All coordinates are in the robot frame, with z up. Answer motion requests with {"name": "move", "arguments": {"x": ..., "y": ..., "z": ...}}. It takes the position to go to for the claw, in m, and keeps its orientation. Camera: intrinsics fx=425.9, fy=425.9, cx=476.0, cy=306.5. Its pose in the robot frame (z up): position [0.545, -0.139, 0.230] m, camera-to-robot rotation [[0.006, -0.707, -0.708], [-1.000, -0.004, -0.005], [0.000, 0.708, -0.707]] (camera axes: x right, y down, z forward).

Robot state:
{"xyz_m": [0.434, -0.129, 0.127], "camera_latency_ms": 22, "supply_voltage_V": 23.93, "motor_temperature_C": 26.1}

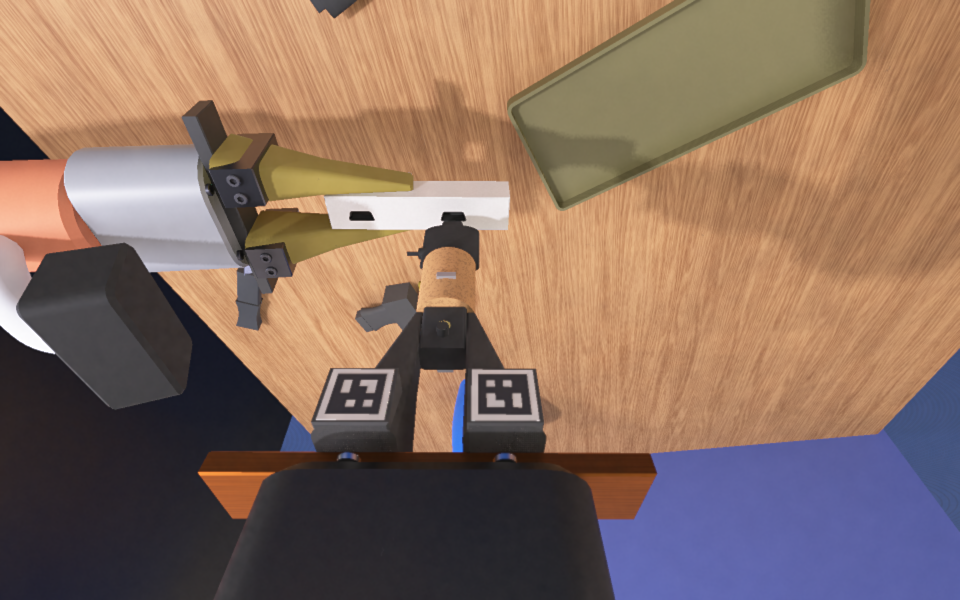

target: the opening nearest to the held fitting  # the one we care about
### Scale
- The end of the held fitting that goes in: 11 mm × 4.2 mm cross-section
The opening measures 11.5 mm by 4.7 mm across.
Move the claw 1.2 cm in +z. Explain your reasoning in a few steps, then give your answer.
Now at [0.434, -0.129, 0.127]
Move by [0.000, 0.000, 0.012]
x: 0.434 + 0.000 = 0.434
y: -0.129 + 0.000 = -0.129
z: 0.127 + 0.012 = 0.139
Answer: {"name": "move", "arguments": {"x": 0.434, "y": -0.129, "z": 0.139}}
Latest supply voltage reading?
23.93 V
